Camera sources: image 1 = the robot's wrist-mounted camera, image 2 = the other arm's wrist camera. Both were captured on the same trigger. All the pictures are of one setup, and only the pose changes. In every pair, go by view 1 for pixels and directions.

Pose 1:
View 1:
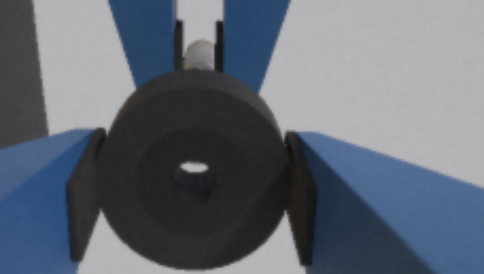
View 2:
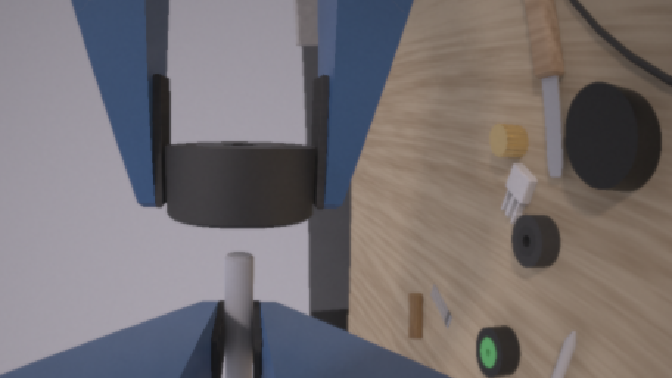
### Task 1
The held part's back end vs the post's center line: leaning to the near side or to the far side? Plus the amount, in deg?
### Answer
0°
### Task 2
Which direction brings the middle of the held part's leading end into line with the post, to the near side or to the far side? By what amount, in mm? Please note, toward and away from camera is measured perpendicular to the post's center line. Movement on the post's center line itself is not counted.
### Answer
2.8 mm to the far side
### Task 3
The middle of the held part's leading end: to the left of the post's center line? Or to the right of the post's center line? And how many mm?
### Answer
0.3 mm left
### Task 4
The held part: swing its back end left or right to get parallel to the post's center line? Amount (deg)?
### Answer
0°

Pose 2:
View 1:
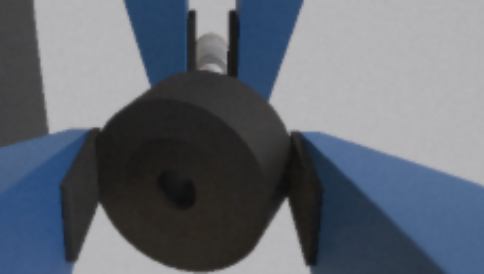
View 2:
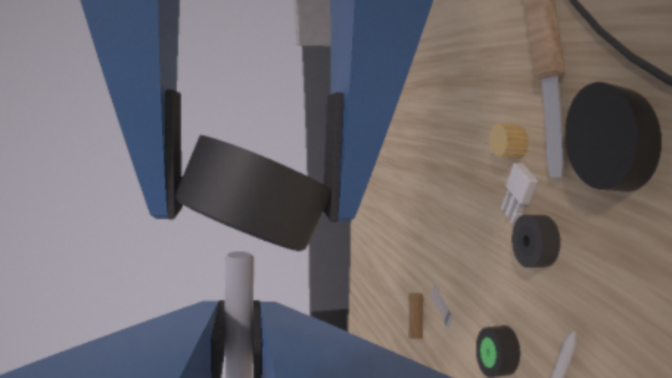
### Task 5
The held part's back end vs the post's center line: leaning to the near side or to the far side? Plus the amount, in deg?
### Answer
7° to the far side
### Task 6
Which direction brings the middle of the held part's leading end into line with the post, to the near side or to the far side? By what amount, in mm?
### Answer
0.2 mm to the far side
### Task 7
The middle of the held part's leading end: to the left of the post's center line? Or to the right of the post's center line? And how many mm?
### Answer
0.0 mm
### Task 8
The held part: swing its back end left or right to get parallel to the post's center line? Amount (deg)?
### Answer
22° right

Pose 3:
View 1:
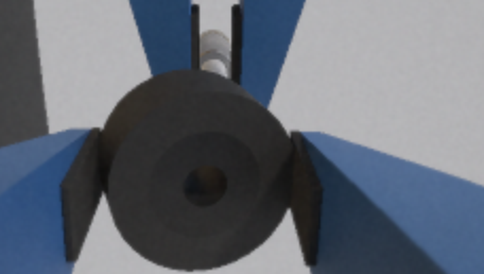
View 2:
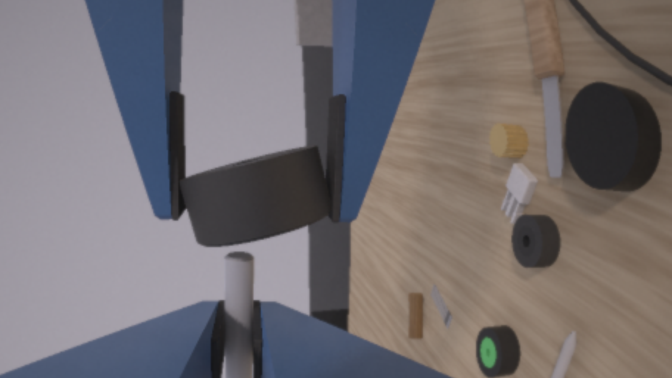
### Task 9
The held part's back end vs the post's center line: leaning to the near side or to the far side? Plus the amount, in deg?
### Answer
2° to the far side
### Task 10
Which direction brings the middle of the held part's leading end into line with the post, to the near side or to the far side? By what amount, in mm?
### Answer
1.6 mm to the near side
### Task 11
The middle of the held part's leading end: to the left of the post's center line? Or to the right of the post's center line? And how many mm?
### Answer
6.1 mm left
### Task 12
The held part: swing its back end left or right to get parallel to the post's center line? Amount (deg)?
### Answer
16° left

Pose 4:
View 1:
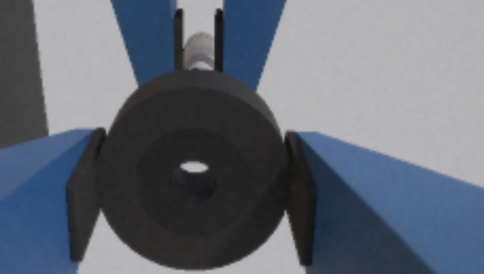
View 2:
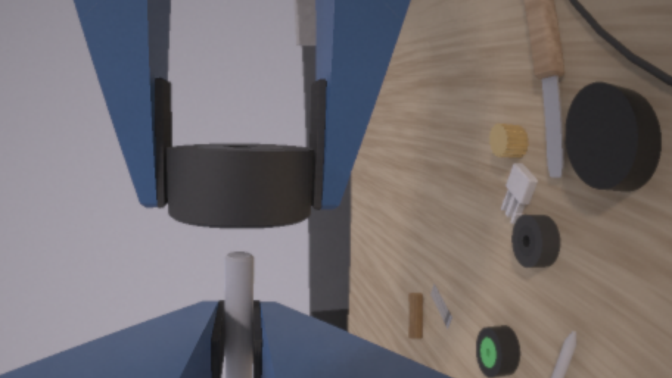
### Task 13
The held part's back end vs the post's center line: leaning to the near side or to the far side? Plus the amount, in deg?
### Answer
0°
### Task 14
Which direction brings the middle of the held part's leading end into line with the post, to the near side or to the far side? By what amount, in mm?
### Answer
0.0 mm
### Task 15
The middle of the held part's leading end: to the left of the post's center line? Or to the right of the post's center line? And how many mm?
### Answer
0.0 mm
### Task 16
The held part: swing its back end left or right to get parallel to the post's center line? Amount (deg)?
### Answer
0°
